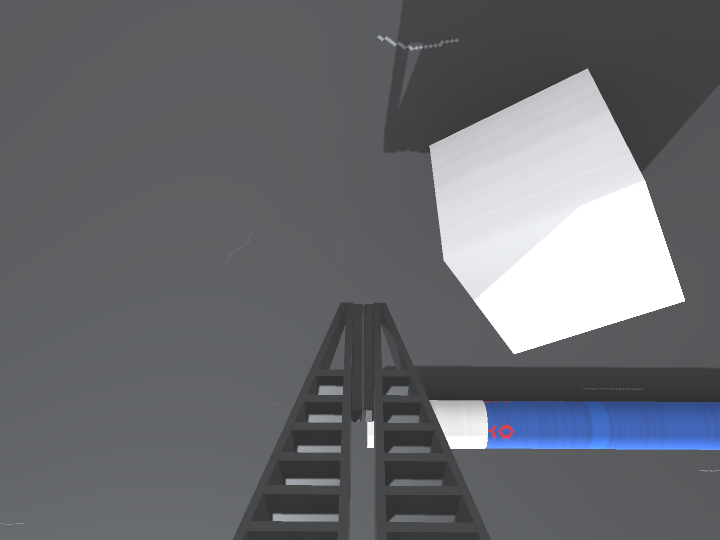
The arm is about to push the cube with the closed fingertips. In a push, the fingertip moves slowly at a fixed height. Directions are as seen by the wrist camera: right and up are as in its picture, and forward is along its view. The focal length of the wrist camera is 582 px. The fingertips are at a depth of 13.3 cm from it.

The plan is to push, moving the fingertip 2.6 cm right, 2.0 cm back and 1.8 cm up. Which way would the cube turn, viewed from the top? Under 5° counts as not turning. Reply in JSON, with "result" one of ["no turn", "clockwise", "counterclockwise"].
{"result": "clockwise"}
